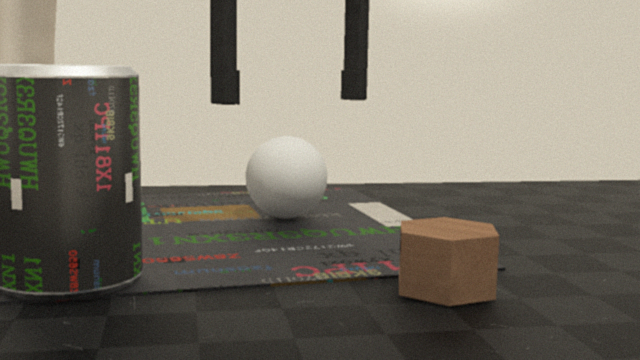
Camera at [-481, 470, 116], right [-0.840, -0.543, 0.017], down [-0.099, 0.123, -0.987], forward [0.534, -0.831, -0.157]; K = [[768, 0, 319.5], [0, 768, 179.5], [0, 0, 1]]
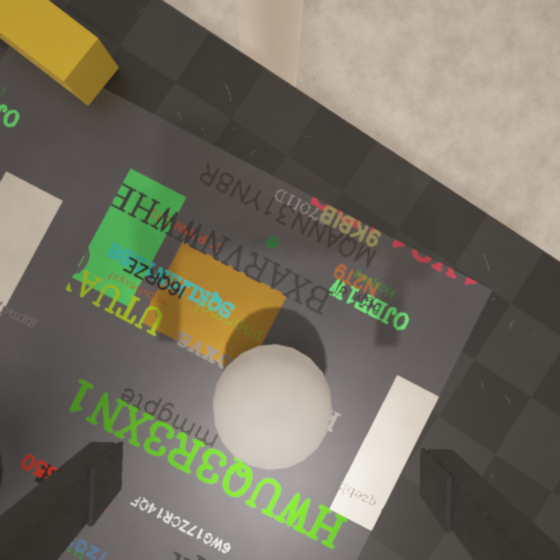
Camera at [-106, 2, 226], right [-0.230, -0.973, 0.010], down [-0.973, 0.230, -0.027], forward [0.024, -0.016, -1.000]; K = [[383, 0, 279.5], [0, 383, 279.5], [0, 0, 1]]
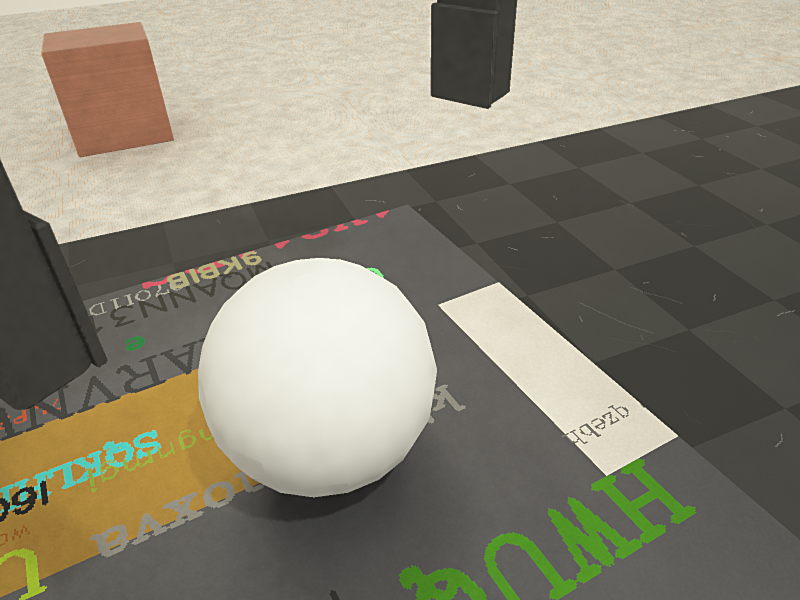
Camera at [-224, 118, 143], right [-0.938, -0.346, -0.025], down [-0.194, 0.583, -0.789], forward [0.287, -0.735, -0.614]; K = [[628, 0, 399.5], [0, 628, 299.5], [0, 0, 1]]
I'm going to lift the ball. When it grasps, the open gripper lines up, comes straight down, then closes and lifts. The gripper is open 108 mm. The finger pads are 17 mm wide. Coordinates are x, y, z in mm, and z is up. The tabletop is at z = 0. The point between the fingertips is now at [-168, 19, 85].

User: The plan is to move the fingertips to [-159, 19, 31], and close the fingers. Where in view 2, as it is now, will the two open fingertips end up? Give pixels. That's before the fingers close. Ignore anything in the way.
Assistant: [161, 398] and [375, 403]

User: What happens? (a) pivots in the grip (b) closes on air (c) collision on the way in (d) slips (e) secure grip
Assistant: e
